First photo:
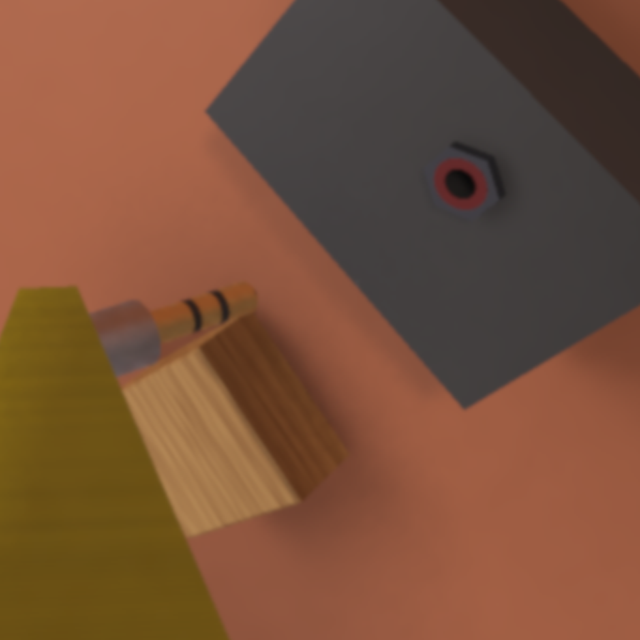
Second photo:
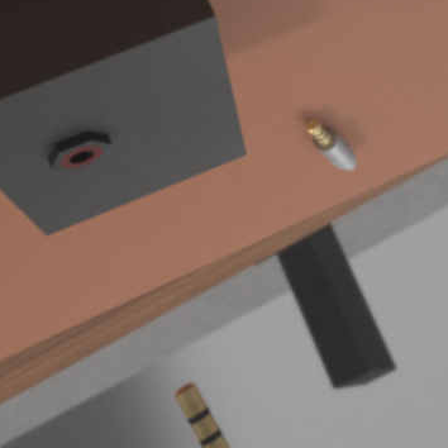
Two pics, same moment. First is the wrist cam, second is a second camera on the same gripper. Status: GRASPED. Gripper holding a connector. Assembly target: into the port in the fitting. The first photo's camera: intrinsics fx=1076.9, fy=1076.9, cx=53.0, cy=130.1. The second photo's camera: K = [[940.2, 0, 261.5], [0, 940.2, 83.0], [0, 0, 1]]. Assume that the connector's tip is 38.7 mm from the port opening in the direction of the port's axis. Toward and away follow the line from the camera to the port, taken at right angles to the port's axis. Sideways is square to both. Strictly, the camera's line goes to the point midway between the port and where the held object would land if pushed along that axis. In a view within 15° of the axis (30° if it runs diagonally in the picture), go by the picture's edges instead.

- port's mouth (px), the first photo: (460, 184)
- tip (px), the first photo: (251, 295)
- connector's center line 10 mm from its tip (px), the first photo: (174, 321)
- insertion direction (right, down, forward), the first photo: [0.70, -0.33, 0.63]
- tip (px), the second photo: (183, 386)
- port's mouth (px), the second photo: (81, 156)
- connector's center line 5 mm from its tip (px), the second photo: (199, 417)
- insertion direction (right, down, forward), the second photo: [-0.38, -0.83, 0.40]
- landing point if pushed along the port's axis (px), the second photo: (102, 160)
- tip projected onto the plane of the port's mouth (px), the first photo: (424, 169)

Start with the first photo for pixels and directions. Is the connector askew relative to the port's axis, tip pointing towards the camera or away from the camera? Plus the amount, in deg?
8.8 degrees towards

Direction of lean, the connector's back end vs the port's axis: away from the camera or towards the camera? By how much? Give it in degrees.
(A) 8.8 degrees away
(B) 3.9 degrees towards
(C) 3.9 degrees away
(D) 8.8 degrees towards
A

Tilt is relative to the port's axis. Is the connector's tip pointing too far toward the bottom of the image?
Yes

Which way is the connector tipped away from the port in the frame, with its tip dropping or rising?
dropping

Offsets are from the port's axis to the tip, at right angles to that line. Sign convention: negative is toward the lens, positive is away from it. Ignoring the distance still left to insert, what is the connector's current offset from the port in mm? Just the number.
2.7

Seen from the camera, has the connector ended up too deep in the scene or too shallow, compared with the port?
Too deep

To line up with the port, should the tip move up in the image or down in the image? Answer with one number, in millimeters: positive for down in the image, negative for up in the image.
4.2

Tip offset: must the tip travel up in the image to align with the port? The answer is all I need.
no

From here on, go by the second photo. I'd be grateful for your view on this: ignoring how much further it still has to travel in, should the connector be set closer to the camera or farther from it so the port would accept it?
closer

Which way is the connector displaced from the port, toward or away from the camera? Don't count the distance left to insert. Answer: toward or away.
away

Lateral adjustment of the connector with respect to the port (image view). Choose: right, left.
Left

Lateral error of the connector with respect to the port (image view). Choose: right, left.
Right
